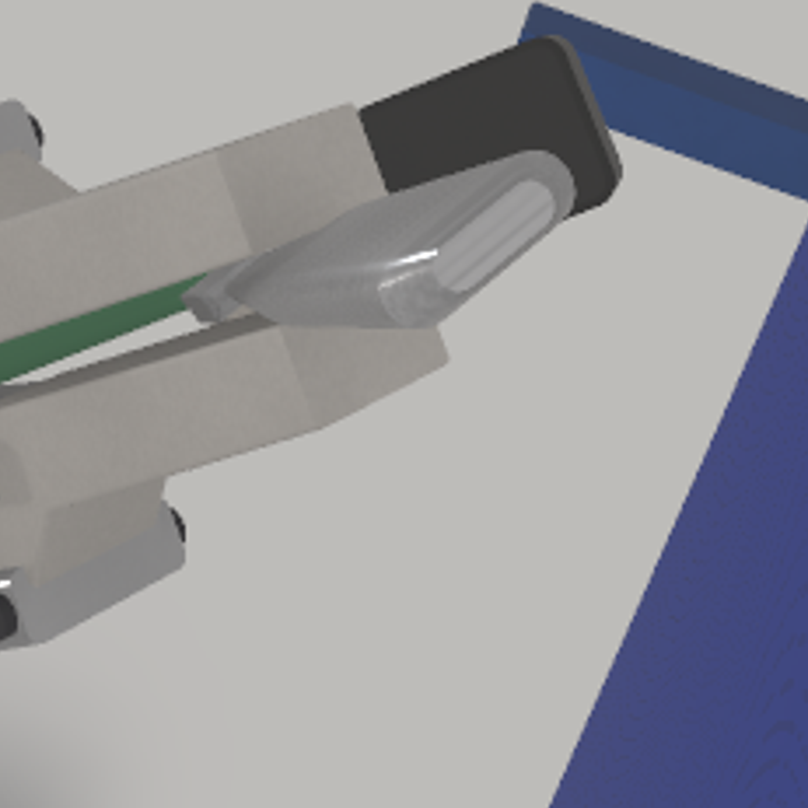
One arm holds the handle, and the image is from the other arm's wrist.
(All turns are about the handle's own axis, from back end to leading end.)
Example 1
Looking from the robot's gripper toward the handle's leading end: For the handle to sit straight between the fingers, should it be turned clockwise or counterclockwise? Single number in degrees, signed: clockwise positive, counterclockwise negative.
-17
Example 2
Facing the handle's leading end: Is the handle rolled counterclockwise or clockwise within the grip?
Counterclockwise
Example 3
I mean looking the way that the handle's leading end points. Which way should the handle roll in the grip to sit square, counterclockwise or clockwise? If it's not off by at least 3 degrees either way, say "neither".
Counterclockwise
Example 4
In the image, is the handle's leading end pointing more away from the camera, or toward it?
Toward
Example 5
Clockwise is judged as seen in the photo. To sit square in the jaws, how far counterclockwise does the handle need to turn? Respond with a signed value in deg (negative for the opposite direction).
-17
